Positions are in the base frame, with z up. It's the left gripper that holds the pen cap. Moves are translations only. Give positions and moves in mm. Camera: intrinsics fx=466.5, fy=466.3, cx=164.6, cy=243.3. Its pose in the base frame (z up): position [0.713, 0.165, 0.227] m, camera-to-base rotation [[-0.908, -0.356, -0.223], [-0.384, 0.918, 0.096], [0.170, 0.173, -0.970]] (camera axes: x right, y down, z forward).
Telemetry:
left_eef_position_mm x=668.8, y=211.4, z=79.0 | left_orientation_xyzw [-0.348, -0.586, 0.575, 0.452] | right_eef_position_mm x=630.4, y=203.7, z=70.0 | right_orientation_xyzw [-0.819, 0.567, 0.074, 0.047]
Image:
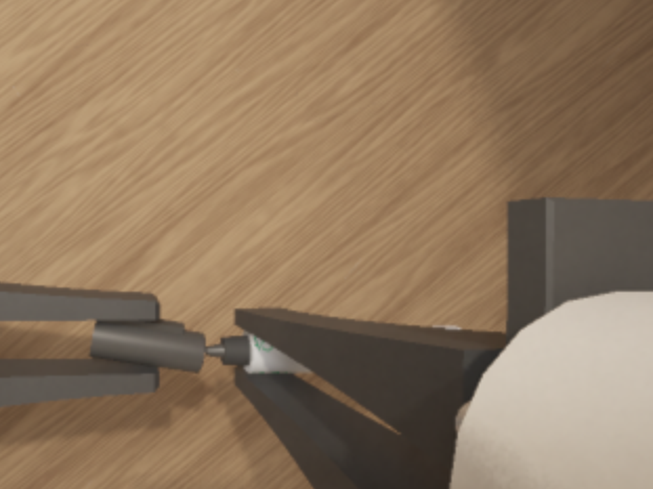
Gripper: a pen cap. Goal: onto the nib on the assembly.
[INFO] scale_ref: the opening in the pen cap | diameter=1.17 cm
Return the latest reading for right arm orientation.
[-0.819, 0.567, 0.074, 0.047]
